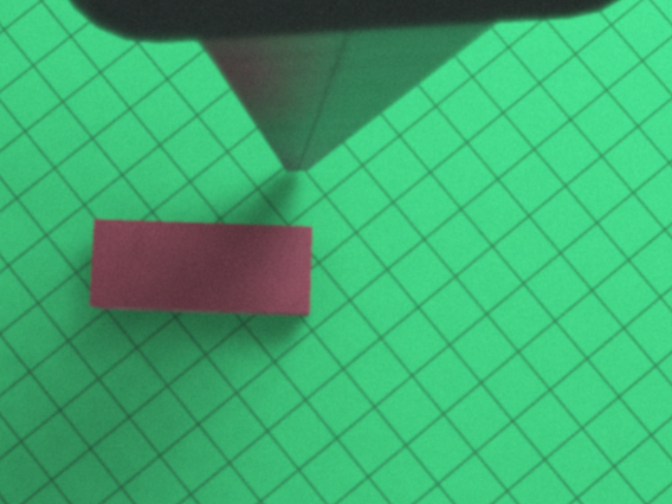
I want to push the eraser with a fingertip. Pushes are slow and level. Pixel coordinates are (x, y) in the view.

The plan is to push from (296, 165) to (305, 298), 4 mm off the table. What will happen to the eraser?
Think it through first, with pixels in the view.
In the view, it goes mostly down.
The center of mass is at (203, 269).
The push's line passes right of the center of mass.
Pushing down, right of the center of mass, turns it clockwise.
Answer: It slides, and turns clockwise by about 30° (seen from above).
